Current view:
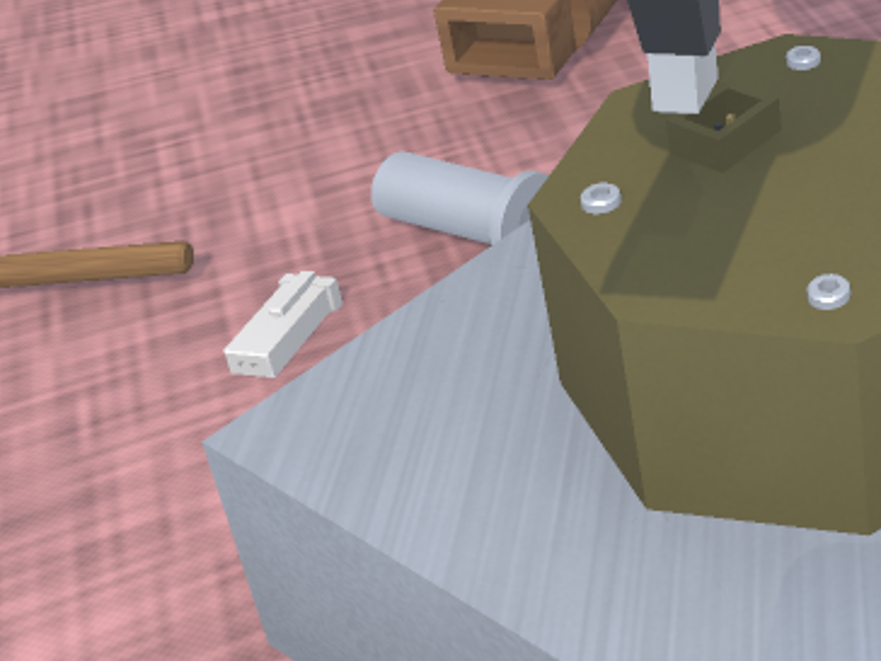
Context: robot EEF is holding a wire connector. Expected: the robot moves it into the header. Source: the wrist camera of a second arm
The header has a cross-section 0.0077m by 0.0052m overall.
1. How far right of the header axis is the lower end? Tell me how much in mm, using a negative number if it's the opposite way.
-3.7
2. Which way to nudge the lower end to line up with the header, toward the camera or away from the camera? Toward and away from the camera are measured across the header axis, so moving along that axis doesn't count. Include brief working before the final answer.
Lower end at (686, 97), header at (722, 109)
Gap along the axis ≈ 14.4 mm
Pushed straight in, it lands at (700, 217)
Its miss has a component of 103.7 px toward the camera
Scale that way ≈ 5.05 px/mm
Offset = 103.7 / 5.05 = 20.5 mm
=> Away
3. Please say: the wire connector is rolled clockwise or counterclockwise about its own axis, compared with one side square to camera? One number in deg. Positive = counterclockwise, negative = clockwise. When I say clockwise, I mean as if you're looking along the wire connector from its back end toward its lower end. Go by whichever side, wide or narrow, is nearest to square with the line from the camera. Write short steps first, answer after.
Across its lower end, its midline runs from (663, 95) to (708, 98)
Square to the camera, that would run from (662, 99) to (709, 94)
So it's rolled about 19° clockwise
=> -19
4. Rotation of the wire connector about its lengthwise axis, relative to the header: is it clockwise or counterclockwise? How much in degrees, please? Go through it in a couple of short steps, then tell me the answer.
Across its lower end, its midline runs from (663, 95) to (708, 98)
Matched to the header, that would run from (668, 91) to (703, 103)
So it's rolled about 26° counterclockwise
=> Counterclockwise, 26°
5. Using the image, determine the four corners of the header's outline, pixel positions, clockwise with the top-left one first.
(682, 118), (727, 87), (762, 100), (718, 131)
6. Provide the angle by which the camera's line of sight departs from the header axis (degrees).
59°
